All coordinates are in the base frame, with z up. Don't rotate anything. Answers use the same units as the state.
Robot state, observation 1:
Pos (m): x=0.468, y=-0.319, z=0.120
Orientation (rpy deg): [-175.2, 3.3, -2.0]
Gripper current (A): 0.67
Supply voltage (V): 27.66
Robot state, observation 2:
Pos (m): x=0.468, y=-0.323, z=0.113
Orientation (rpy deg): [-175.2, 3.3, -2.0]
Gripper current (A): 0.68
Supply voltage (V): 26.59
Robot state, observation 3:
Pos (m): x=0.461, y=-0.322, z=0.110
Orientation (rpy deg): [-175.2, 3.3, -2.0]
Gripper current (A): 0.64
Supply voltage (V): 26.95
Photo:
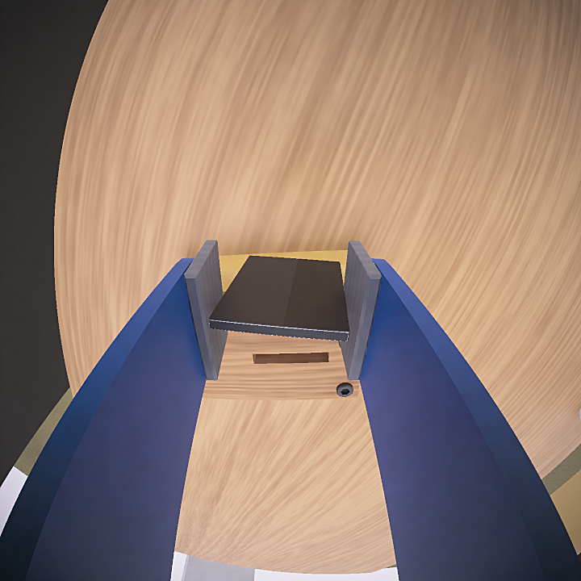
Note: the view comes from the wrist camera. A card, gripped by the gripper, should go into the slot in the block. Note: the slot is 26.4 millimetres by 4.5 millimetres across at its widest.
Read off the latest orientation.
[-175.2, 3.3, -2.0]
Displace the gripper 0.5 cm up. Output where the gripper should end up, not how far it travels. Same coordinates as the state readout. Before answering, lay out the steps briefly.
Now at x=0.461, y=-0.322, z=0.110
Move by x=0.000, y=0.000, z=0.005
x: 0.461 + 0.000 = 0.461
y: -0.322 + 0.000 = -0.322
z: 0.110 + 0.005 = 0.115
Answer: x=0.461, y=-0.322, z=0.115
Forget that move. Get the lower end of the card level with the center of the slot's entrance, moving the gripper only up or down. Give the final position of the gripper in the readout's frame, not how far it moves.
x=0.461, y=-0.322, z=0.104
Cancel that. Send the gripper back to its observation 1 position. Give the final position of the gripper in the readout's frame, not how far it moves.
x=0.468, y=-0.319, z=0.120
